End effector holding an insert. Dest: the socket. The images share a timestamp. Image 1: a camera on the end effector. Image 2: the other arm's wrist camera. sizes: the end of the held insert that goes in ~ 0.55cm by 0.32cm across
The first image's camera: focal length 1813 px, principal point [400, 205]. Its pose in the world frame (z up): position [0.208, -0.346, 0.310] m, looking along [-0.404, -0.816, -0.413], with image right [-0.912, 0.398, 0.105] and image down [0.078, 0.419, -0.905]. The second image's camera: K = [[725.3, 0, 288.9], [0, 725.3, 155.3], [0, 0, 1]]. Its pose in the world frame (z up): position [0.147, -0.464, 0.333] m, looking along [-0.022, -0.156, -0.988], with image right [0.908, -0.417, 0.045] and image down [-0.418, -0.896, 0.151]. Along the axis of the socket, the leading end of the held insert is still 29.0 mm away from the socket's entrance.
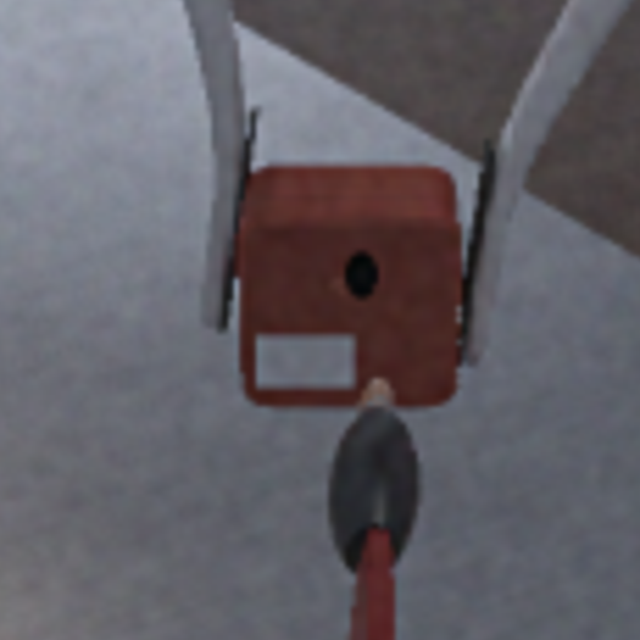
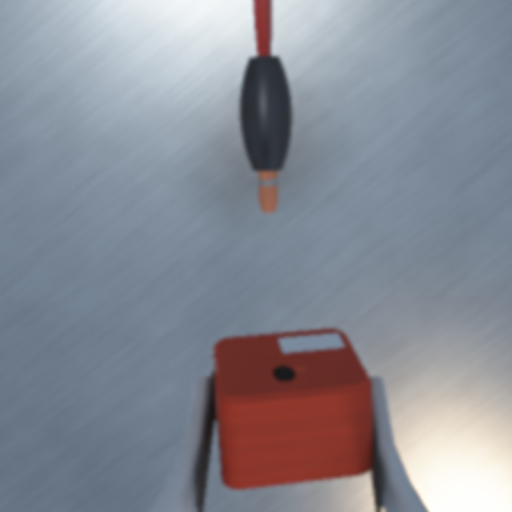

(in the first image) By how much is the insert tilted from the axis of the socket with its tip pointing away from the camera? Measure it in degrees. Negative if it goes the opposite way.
-4.6
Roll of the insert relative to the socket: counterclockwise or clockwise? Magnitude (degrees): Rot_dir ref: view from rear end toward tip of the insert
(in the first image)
Can't tell exactly from this view: probably between 39.0 degrees clockwise and 8.0 degrees clockwise. A closer look or another angle would help.
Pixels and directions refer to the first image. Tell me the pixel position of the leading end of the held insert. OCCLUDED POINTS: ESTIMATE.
[376, 393]
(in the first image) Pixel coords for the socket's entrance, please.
[361, 275]
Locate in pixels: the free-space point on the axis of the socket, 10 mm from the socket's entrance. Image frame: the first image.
[361, 315]
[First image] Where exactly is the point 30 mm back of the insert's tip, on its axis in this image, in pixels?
[371, 589]
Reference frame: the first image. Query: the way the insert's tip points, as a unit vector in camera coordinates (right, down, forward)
[0.00, -0.47, 0.88]
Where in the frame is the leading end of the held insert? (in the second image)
[269, 210]
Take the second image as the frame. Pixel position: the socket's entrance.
[284, 373]
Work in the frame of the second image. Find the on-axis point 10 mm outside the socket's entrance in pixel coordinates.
[282, 318]
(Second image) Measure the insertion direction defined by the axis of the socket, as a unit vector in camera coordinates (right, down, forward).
[0.03, 0.99, 0.17]
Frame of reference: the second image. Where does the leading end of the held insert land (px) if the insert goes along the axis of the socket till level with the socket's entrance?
[275, 376]
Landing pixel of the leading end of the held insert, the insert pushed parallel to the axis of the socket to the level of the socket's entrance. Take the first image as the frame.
[375, 269]
